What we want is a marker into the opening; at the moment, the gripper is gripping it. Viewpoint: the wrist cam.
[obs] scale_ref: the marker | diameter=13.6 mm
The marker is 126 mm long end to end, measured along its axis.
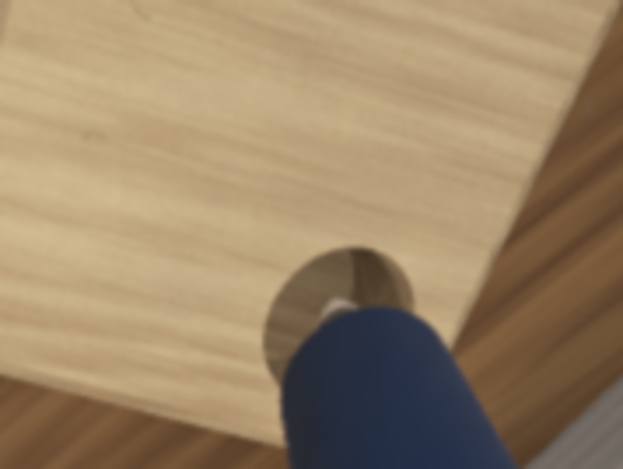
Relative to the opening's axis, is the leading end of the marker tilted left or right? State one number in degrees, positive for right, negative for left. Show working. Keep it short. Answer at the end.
Leading end at (333, 305)
30 mm back along its center line: (364, 392)
If it were straight, that would be at (448, 383)
The difference has a component of 78.4 px left
At about 11.9 px/mm, that's 78.4 / 11.9 = 6.6 mm
Its back end leans asin(6.6 / 30) = 13° that way, so its leading end points right
Answer: 13

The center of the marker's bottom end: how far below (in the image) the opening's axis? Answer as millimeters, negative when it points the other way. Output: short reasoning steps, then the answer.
Leading end at (333, 305), opening at (338, 327)
Gap along the axis ≈ 35.7 mm
Pushed straight in, it lands at (243, 244)
Its miss has a component of 84.6 px up in the image
Scale that way ≈ 8.47 px/mm
Offset = 84.6 / 8.47 = 10.0 mm
Answer: -10.0

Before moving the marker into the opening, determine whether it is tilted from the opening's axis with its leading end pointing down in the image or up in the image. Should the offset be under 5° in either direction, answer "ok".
ok
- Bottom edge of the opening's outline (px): (322, 404)
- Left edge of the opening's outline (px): (264, 328)
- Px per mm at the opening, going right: 7.6
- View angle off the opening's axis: 23°
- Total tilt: 13°
